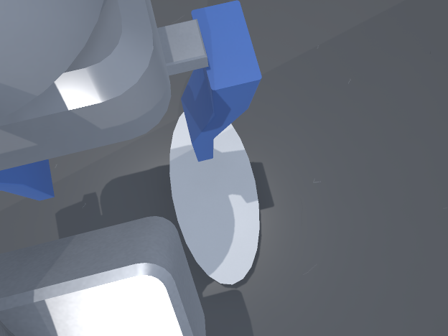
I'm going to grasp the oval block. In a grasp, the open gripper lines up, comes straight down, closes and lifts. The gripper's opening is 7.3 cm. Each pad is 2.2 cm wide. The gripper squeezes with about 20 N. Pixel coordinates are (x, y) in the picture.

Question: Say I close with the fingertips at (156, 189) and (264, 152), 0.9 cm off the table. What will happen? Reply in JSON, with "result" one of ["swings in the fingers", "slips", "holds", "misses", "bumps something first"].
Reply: {"result": "holds"}
